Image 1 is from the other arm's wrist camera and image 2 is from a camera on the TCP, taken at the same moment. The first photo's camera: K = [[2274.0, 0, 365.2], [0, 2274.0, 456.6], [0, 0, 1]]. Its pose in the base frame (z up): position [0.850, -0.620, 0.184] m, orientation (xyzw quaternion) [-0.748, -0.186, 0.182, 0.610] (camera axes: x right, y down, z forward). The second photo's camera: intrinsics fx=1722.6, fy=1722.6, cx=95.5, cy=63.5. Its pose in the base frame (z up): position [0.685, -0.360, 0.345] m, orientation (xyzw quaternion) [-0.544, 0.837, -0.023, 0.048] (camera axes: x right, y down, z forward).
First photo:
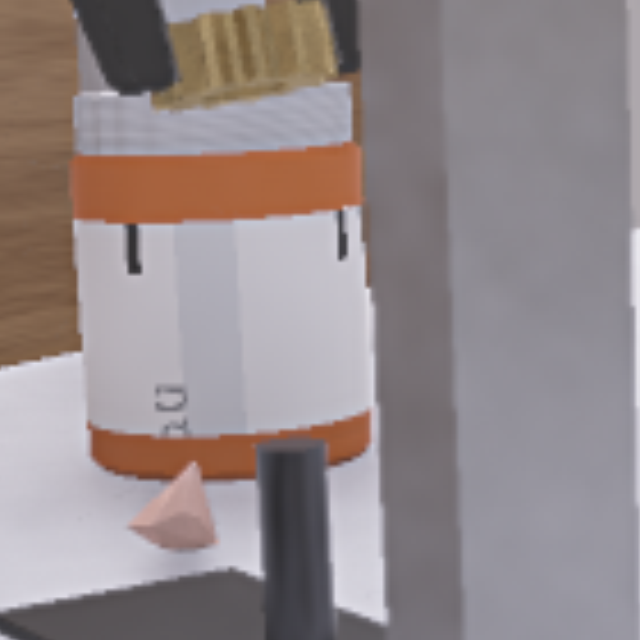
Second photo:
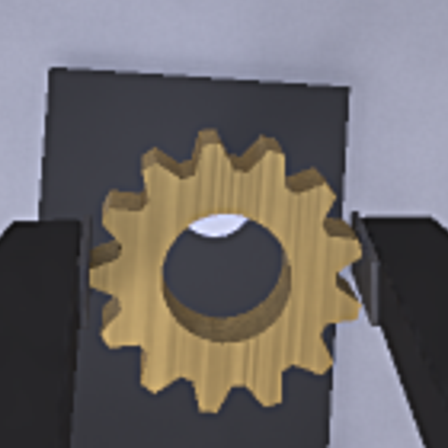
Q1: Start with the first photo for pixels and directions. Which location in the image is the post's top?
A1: [290, 444]
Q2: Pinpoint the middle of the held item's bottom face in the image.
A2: [245, 92]
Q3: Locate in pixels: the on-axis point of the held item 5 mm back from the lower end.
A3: [238, 55]
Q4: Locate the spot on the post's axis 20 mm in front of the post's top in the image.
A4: [282, 297]
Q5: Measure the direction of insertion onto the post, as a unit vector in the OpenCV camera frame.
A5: [0.05, 0.98, 0.19]
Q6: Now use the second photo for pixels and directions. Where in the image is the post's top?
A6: [214, 197]
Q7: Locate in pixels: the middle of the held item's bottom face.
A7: [221, 257]
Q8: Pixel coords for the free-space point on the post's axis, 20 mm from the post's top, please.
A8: [216, 195]
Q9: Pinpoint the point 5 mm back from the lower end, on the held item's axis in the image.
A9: [223, 268]
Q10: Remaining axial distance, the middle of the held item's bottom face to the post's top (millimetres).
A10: 47.2 mm
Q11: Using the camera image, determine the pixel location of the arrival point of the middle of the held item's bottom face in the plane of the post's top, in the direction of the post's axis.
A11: [215, 249]
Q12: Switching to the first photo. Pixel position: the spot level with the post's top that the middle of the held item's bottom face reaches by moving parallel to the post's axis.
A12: [264, 438]
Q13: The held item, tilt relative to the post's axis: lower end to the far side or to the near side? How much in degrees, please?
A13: near side, 8.2°
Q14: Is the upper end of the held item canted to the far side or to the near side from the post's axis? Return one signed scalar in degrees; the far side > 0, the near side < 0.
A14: +8.2
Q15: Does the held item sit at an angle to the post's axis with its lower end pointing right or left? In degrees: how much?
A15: right, 7.6°
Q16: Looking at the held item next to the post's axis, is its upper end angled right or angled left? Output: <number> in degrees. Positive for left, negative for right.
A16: +7.6
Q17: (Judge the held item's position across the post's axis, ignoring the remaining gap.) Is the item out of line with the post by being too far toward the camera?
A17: No
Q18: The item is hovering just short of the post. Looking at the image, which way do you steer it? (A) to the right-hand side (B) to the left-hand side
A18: A
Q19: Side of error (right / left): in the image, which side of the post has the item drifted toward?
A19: Left
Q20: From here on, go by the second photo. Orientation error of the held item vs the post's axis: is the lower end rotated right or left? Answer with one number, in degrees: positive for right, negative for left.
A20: -1.8
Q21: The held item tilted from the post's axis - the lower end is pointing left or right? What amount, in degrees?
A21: left, 1.8°
